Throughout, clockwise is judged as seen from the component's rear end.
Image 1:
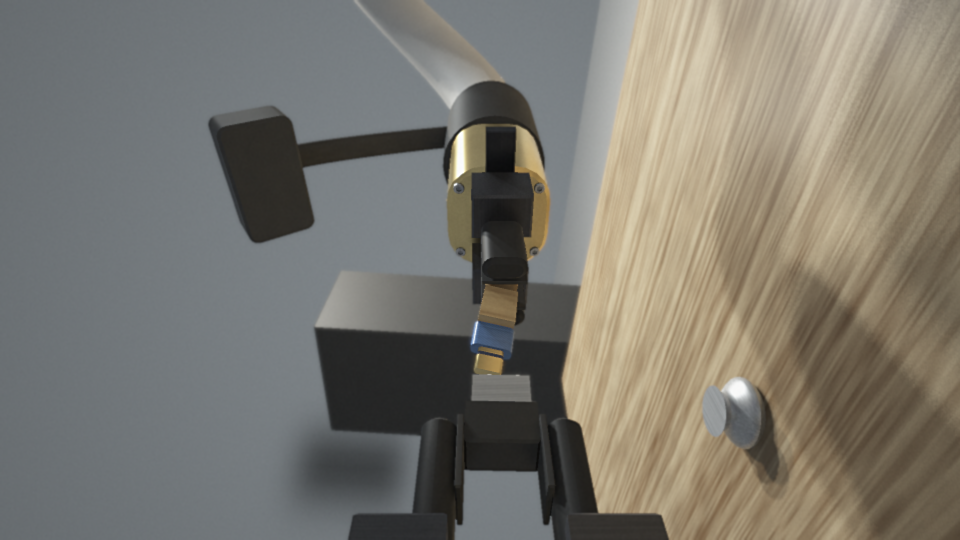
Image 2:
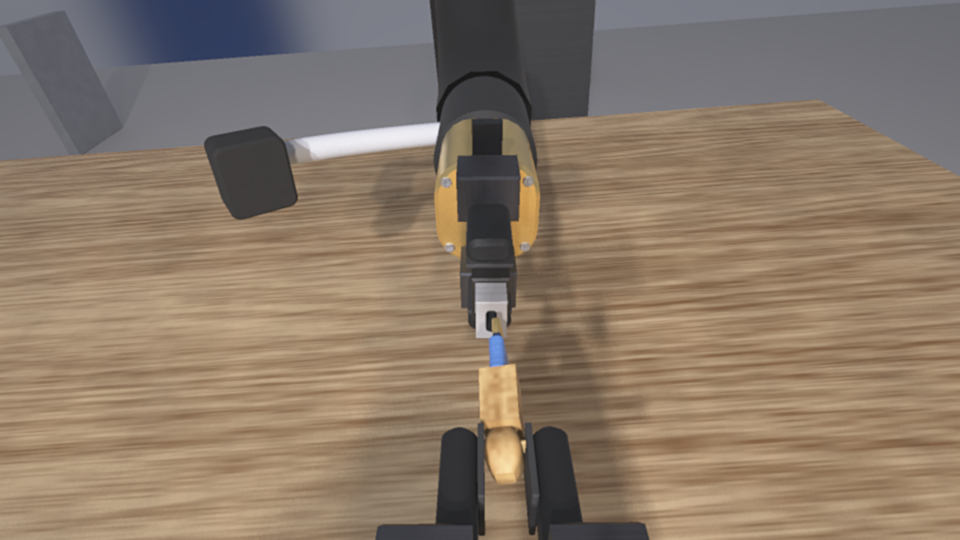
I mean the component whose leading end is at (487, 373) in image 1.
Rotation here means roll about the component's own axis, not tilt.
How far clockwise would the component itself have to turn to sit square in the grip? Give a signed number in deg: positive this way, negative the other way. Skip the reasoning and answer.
10
